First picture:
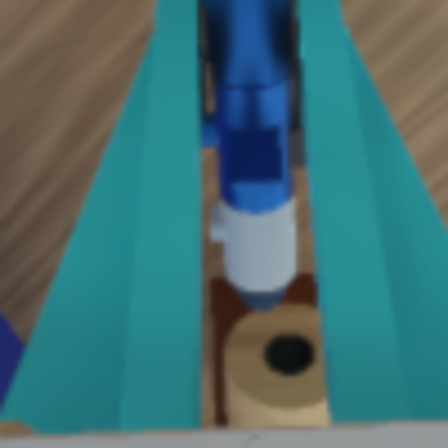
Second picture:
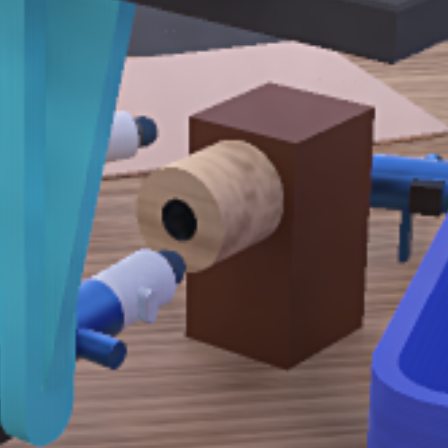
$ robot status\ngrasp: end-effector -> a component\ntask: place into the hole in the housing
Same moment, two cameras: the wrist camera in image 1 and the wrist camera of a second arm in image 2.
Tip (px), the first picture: [262, 298]
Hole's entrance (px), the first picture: [289, 354]
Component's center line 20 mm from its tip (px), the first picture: [255, 163]
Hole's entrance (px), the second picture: [179, 220]
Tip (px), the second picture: [174, 264]
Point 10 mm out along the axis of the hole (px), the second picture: [134, 241]
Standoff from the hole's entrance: 5 mm
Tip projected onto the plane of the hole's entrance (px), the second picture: [194, 254]
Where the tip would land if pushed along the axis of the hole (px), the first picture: [263, 326]

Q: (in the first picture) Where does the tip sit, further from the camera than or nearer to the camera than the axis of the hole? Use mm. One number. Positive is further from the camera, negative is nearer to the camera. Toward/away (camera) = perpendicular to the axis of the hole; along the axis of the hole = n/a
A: 4

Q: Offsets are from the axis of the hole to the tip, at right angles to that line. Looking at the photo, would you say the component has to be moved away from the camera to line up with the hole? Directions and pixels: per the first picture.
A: No

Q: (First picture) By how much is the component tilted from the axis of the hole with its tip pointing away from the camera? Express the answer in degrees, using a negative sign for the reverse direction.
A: -3

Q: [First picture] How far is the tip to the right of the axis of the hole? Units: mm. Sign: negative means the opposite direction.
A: -3

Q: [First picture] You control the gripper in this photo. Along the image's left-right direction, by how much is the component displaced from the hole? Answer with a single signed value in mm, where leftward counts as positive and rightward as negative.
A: +3 mm
